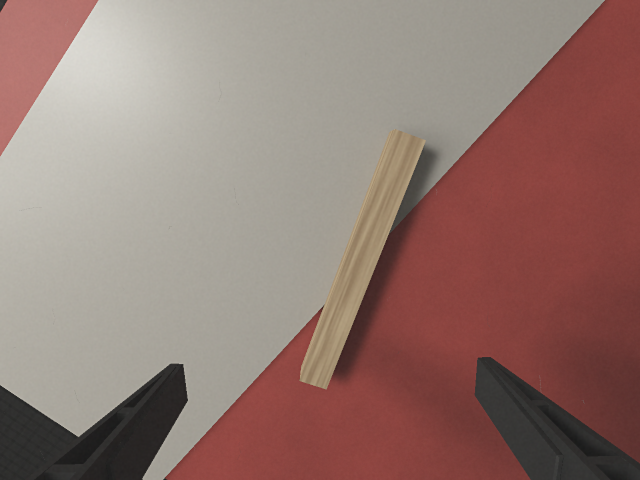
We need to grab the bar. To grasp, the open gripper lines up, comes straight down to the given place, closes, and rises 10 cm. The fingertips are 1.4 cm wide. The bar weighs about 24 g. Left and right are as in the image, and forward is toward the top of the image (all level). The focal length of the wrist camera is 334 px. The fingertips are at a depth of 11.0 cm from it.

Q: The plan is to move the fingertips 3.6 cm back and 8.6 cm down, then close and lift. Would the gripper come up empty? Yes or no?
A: No

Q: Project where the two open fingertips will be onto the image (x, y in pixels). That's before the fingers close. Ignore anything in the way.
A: (248, 345) and (406, 342)

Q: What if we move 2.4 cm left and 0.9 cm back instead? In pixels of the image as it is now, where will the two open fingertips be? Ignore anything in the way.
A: (116, 405) and (398, 400)

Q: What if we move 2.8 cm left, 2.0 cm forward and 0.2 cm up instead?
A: (89, 329) and (393, 322)

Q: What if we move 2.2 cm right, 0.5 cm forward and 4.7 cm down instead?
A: (272, 308) and (479, 303)

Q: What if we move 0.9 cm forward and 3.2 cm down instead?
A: (214, 315) and (443, 309)
